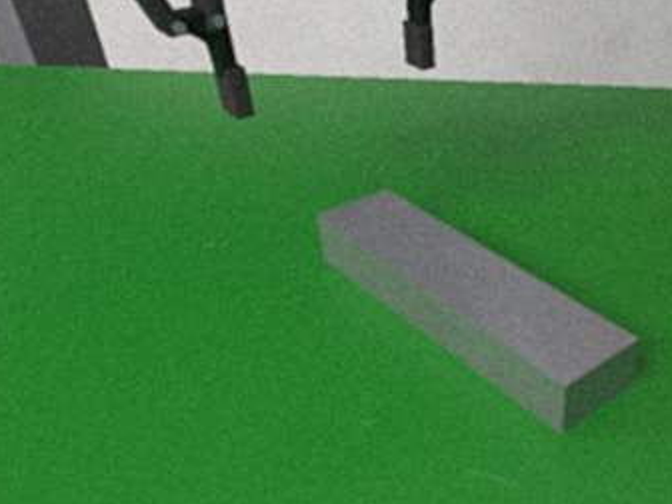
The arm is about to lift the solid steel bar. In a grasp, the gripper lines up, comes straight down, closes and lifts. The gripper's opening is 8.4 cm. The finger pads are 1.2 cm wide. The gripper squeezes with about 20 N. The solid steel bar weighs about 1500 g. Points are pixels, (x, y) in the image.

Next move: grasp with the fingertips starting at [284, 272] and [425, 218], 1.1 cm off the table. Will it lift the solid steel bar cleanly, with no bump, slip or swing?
No
